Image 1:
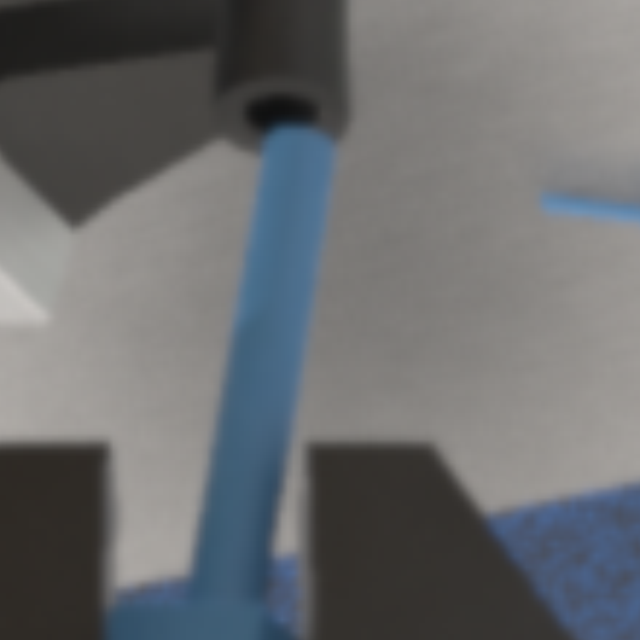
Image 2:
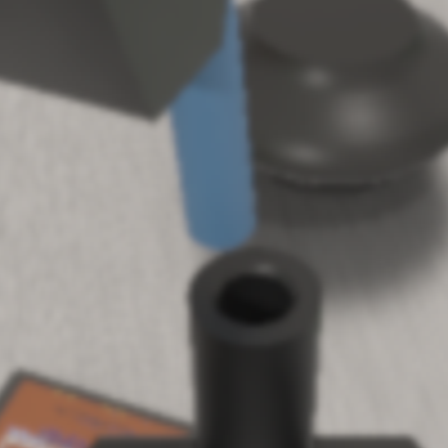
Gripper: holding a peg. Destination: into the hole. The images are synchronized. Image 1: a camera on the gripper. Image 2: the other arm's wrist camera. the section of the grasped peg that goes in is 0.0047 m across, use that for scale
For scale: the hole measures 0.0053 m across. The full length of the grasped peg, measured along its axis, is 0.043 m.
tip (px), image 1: x=300, y=149
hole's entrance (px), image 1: x=281, y=119
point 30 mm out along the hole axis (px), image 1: x=273, y=527
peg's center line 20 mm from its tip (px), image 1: x=255, y=419
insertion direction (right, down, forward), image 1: [0.03, -0.90, 0.43]
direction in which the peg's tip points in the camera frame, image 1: [0.16, -0.89, 0.43]
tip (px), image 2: x=220, y=223
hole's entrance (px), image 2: x=254, y=294
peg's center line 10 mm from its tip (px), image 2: x=207, y=120
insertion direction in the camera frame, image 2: [0.00, 0.63, 0.78]
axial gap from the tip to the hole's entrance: 5 mm
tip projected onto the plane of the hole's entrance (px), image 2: x=221, y=270
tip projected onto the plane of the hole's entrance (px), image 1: x=301, y=93
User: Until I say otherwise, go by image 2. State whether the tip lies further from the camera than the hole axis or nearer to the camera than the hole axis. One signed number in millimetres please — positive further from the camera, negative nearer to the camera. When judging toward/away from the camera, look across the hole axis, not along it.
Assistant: 2
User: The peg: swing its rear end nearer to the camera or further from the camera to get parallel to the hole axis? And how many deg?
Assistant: 6.4 deg further
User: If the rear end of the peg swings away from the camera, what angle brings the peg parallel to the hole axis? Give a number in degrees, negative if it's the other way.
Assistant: 6.4
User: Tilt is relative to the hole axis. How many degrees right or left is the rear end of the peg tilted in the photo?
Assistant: 3.4° left.
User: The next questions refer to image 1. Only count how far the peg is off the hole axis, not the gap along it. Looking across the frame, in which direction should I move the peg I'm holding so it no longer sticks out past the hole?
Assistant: To the left.
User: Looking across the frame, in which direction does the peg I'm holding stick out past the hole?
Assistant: To the right.
